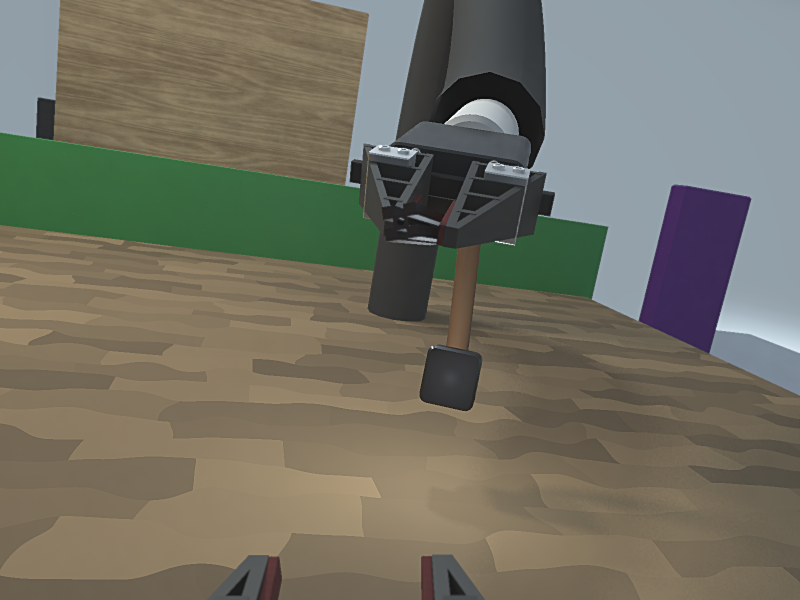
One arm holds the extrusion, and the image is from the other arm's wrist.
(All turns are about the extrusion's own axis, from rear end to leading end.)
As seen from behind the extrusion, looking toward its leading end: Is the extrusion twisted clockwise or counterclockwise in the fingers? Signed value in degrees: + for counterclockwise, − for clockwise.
-18
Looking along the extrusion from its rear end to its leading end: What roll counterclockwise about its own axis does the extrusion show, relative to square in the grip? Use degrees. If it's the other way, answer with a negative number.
-18
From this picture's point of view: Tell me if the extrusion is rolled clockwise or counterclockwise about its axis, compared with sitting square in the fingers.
counterclockwise
